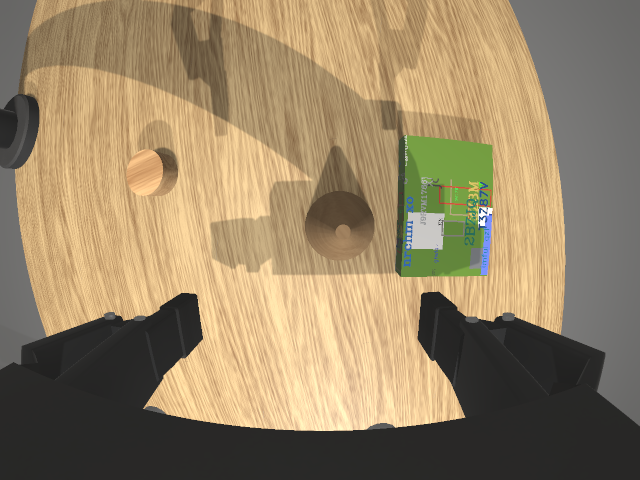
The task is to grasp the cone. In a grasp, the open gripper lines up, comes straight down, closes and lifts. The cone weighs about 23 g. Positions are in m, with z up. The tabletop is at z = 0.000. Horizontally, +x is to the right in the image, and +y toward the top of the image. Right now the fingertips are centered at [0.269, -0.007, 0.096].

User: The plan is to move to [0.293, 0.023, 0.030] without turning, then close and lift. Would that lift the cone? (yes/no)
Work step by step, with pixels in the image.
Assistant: Open fingertips: [272, 238] and [426, 236]
Their height above the table: 0.030 m
Way in: clear.
The fingers overlap it by 0.016 m from their tips.
Width at the pads: 0.022 m
Once gripped, the pads press on it about 25° from head-on.
Weight: about 23 g
Center of mass: [340, 227], 0.002 m horizontally from the middle of where it's gripped
The pads can hold that.
Answer: yes

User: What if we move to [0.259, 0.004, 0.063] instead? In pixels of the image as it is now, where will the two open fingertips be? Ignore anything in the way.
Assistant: [204, 277] and [384, 276]

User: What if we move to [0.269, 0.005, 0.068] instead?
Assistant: [218, 277] and [405, 276]
